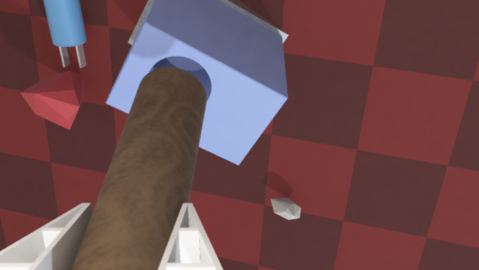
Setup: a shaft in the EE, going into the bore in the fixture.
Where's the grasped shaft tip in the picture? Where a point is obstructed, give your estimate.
x=173, y=94

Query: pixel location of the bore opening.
x=179, y=85

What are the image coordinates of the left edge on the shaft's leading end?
x=144, y=86

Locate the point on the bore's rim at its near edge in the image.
x=186, y=57

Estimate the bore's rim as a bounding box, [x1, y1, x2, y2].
[146, 56, 211, 112]

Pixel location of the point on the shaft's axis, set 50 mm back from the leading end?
x=152, y=170

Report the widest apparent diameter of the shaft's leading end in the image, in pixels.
60 px

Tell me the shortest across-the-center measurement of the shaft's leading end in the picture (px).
48 px

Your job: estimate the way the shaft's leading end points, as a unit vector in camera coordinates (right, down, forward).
[0.03, -0.65, 0.76]

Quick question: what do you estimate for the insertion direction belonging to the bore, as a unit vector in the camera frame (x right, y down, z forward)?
[0.00, -0.59, 0.81]

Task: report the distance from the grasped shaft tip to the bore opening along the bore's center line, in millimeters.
25 mm

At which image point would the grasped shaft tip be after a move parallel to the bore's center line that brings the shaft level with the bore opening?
x=180, y=68

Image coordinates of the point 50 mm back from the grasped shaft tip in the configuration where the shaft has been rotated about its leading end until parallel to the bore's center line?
x=155, y=163

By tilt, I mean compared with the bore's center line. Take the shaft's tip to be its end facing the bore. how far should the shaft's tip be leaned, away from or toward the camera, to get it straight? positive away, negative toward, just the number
+4°

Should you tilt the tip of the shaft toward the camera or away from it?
away

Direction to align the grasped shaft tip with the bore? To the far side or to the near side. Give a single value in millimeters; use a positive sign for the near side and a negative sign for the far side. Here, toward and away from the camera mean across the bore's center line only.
-10

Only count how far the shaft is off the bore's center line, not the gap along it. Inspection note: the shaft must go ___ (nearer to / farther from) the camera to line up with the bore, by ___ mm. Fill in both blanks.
Farther from, 10 mm
